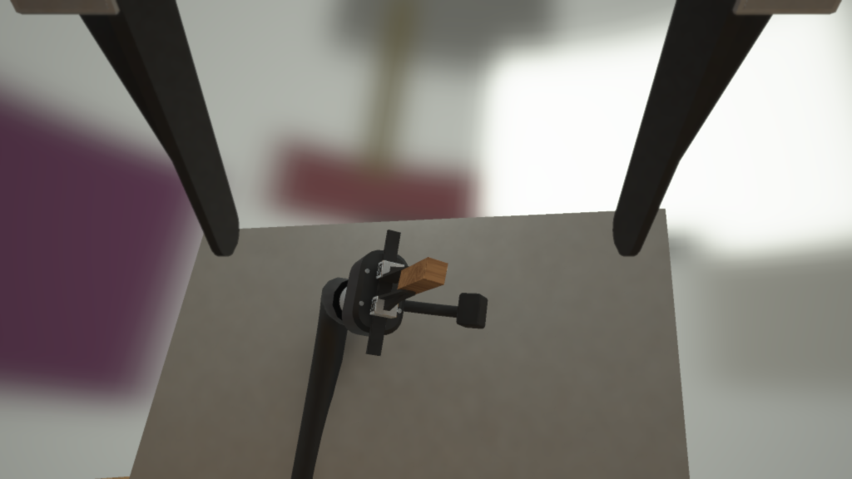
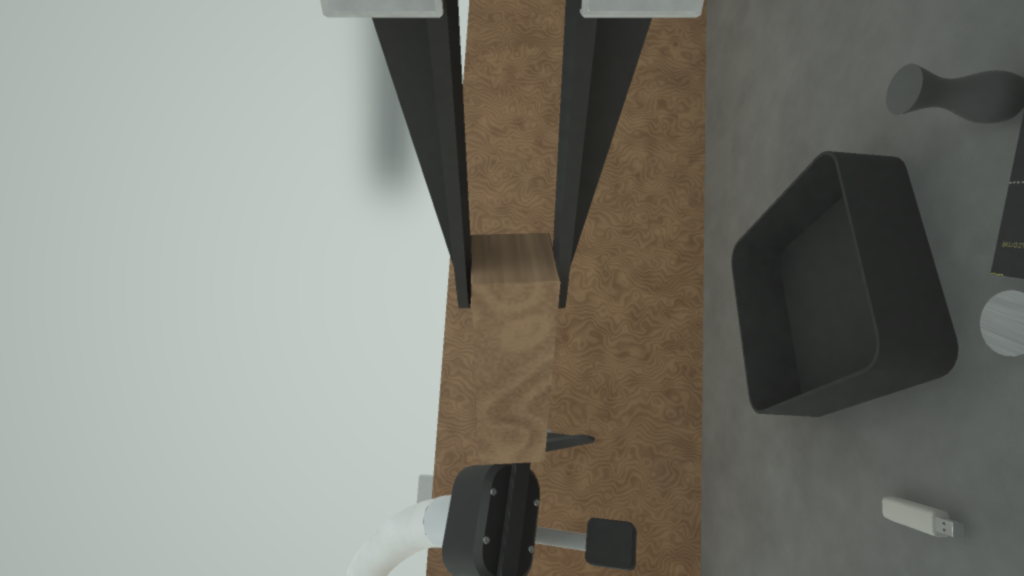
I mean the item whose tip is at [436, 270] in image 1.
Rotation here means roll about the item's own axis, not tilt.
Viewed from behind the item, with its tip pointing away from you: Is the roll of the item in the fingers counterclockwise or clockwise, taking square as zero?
counterclockwise
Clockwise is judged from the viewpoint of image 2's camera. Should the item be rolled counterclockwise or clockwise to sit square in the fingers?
clockwise
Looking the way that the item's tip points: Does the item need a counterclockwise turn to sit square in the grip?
no
